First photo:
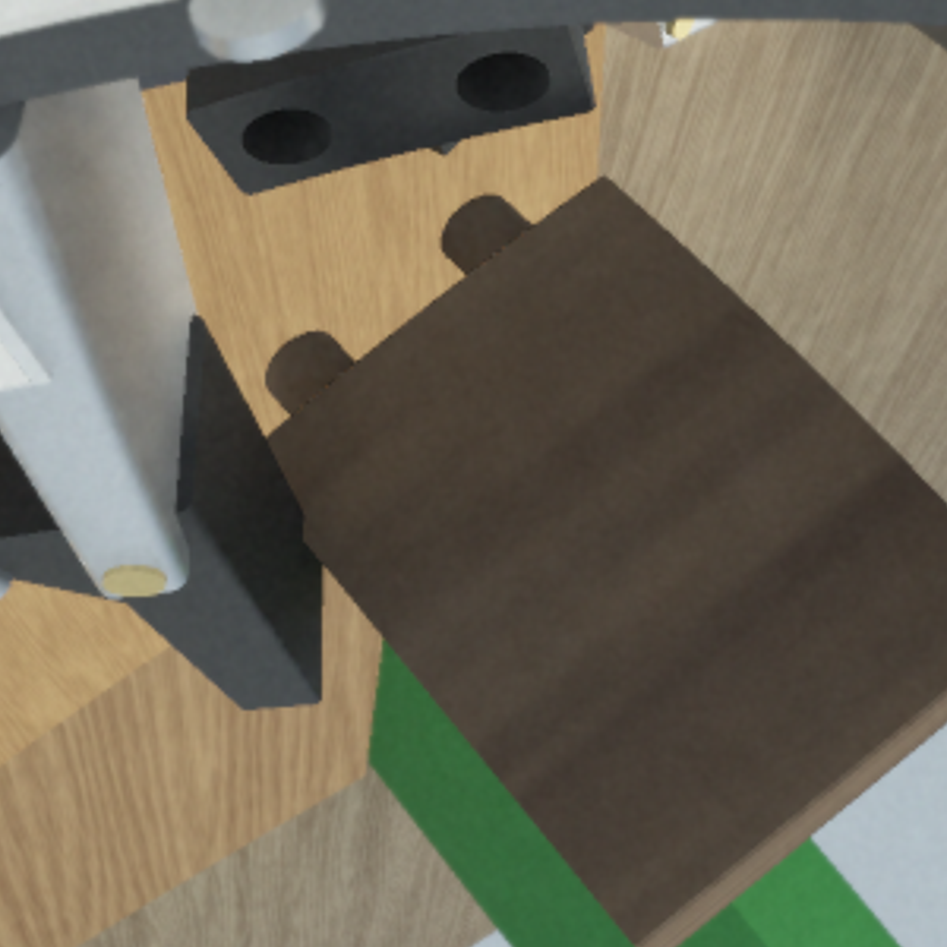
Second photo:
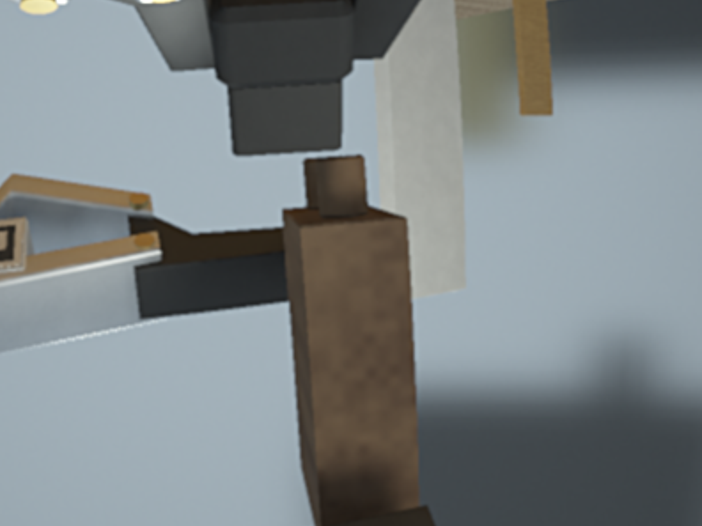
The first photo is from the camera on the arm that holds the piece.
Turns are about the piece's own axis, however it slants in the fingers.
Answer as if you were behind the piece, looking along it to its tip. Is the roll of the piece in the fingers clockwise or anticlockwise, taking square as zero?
anticlockwise
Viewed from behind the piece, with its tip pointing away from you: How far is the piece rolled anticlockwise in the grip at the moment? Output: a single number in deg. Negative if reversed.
9
